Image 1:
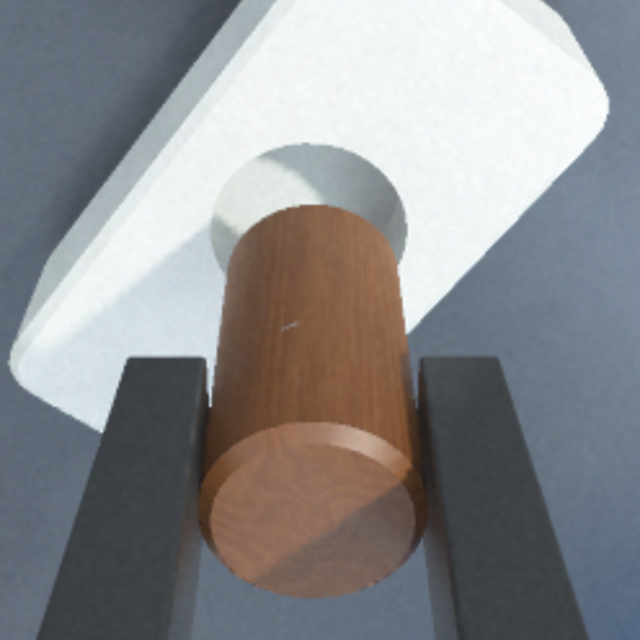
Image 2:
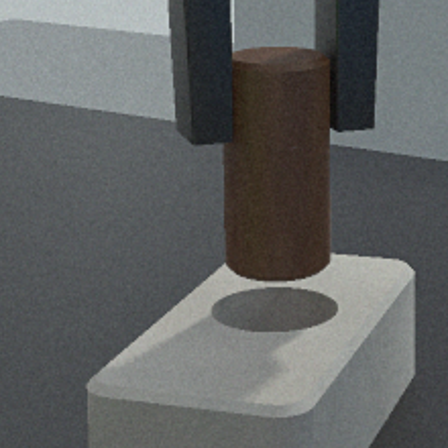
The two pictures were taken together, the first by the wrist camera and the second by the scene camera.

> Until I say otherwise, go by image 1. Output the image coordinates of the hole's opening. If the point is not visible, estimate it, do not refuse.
[308, 233]

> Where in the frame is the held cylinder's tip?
[312, 275]

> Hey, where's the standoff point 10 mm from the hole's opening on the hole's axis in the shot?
[308, 268]

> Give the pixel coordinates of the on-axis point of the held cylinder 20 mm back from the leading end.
[312, 360]

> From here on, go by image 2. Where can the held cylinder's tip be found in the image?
[278, 266]

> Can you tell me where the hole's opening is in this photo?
[274, 308]

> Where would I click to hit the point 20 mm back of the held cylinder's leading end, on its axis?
[277, 179]

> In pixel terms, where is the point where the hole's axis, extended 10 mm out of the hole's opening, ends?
[274, 265]

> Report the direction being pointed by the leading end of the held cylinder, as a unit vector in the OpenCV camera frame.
[0.00, 0.99, 0.13]

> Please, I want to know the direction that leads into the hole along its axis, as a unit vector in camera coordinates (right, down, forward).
[0.00, 0.99, 0.13]

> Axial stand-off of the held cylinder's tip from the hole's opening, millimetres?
10 mm

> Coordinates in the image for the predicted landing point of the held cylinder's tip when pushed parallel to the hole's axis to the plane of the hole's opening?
[278, 309]

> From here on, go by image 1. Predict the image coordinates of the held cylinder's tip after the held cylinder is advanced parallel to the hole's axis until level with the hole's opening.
[312, 238]

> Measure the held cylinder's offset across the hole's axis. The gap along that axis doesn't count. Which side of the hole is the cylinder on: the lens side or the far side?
the far side
